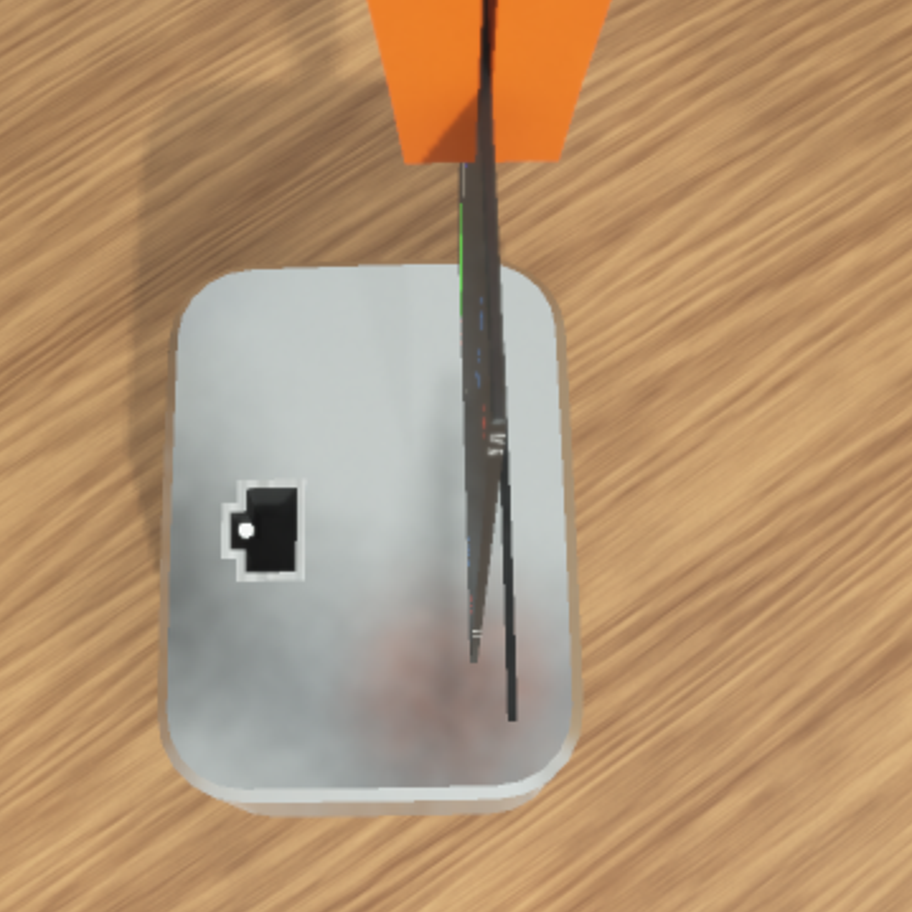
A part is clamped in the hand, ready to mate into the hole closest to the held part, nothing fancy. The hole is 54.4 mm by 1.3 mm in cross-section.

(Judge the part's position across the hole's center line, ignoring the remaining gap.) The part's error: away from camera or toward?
Away from the camera.
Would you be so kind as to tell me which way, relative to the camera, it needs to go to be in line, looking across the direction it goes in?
Toward the camera
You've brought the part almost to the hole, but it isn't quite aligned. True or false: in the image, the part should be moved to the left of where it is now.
False
